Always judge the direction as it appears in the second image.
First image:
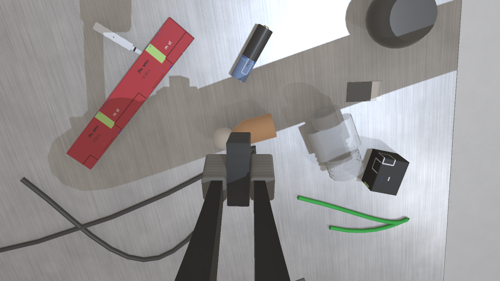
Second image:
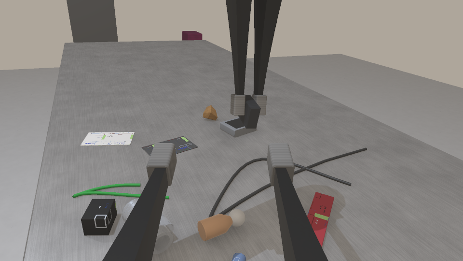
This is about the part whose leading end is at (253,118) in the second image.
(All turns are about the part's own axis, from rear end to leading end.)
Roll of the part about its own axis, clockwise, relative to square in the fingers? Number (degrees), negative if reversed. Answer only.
2

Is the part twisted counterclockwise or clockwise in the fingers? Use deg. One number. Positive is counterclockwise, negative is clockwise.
-2
